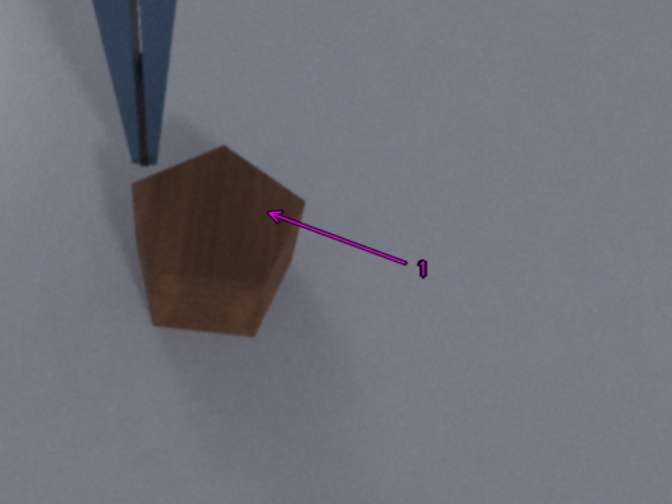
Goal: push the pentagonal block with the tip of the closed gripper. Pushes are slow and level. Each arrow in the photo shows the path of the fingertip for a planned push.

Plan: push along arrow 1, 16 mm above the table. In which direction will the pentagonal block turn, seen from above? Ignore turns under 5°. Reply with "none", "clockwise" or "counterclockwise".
counterclockwise

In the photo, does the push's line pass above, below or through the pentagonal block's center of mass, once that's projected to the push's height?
Above it

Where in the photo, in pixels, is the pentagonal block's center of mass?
(212, 245)

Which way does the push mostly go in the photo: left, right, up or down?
left
